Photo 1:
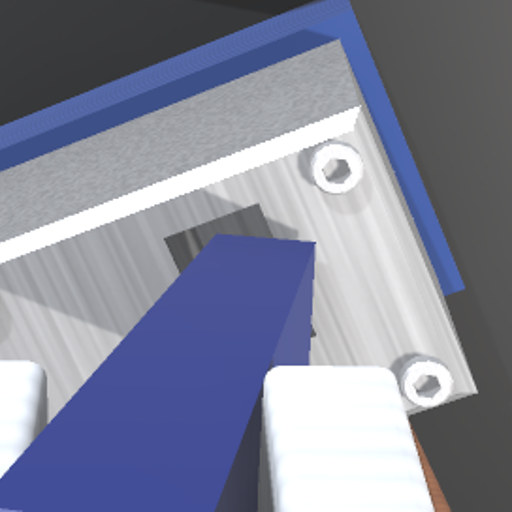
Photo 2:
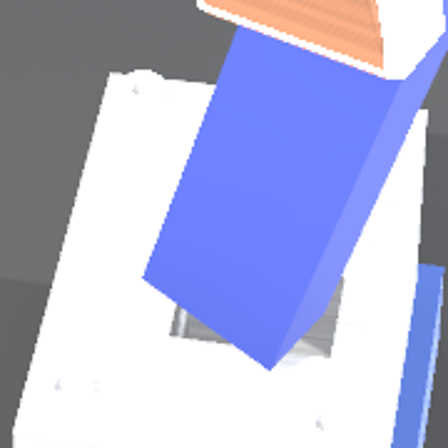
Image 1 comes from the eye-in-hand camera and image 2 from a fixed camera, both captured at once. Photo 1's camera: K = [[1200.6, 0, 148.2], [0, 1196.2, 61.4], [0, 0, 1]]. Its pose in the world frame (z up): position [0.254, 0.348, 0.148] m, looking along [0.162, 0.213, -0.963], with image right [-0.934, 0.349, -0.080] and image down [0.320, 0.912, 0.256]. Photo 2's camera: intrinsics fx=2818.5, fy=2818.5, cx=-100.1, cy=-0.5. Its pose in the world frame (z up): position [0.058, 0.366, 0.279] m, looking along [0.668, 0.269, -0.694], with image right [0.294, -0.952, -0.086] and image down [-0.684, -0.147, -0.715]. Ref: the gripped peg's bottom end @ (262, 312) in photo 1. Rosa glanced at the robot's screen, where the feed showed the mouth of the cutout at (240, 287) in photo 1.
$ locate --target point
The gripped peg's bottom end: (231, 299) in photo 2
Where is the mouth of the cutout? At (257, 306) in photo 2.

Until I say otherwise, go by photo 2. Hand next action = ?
Tilt the gripped peg's tail end 15° to the left, pivoting on its leading end. Roll it 24° anticlockwise, as seen from its tail end. Move the gripped peg 3.2 mm to the right and 1.3 mm away from the viewer. Then guide it straight in.

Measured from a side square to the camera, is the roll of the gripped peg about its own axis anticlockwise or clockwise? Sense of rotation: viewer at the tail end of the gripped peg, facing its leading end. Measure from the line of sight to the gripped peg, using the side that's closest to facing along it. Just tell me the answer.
Clockwise
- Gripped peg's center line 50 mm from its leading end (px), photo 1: (199, 446)
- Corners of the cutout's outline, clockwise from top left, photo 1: (163, 238), (258, 202), (316, 335), (223, 368)
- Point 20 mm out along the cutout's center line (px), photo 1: (239, 364)
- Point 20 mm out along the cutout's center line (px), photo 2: (257, 198)
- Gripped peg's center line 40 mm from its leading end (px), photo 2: (322, 85)
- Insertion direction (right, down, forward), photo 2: [0.09, 0.71, 0.69]
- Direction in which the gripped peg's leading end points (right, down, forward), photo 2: [-0.17, 0.68, 0.71]
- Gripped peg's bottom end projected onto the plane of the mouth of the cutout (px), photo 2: (231, 314)
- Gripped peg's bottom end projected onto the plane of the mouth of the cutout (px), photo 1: (262, 302)

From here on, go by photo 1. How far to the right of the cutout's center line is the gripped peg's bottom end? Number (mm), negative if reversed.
+2.7

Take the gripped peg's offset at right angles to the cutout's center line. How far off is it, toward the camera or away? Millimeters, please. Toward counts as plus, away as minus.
-2.0 mm

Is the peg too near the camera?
No
